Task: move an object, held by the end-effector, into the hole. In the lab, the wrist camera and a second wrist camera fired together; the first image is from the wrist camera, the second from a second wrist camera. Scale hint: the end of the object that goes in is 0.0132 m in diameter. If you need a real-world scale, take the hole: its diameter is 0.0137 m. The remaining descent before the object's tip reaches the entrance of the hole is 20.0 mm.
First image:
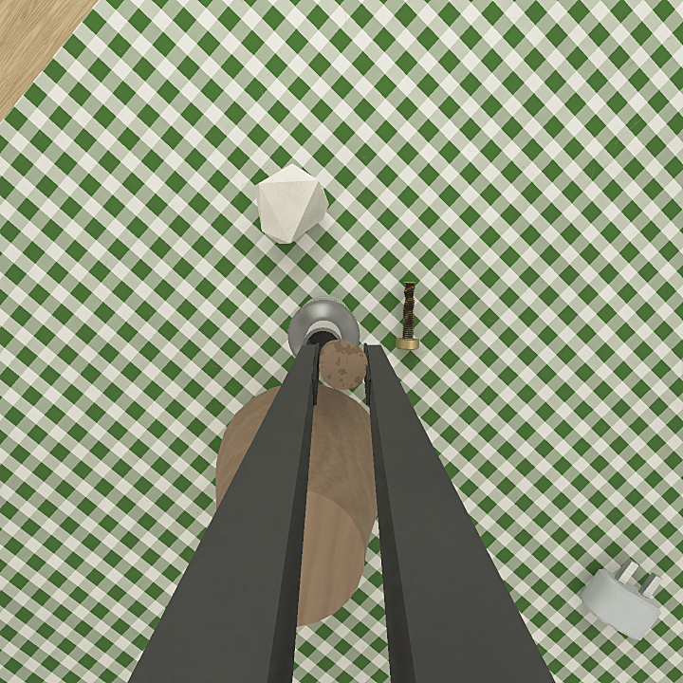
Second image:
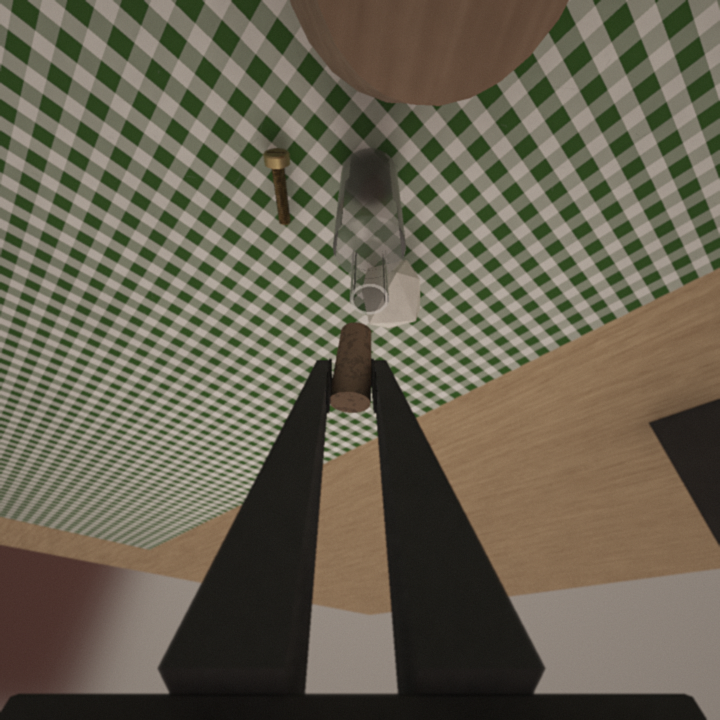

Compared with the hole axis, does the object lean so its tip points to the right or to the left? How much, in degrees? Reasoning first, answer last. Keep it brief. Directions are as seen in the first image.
Tip at [336, 356]
30 mm back along its center line: [343, 365]
If it were straight, that would be at [338, 374]
The difference has a component of 5.1 px to the right
At about 3.48 px/mm, that's 5.1 / 3.48 = 1.5 mm
Its back end leans asin(1.5 / 30) = 3° that way, so its tip points to the left
Answer: Left, 3 deg
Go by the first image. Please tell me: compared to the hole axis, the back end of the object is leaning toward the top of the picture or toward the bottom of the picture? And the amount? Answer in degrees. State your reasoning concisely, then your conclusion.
Tip at [336, 356]
30 mm back along its center line: [343, 365]
If it were straight, that would be at [338, 374]
The difference has a component of 8.7 px toward the top of the picture
At about 3.42 px/mm, that's 8.7 / 3.42 = 2.5 mm
Its back end leans asin(2.5 / 30) = 5° that way, so its tip points toward the bottom of the picture
Answer: Up, 5 deg
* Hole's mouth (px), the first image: [322, 347]
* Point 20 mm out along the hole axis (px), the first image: [322, 356]
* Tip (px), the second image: [356, 332]
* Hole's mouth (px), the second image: [369, 299]
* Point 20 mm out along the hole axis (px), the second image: [369, 333]
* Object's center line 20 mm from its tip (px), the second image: [352, 375]
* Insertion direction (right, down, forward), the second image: [0.03, -0.74, 0.67]
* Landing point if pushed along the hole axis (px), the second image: [357, 299]
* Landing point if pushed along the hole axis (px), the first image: [335, 347]
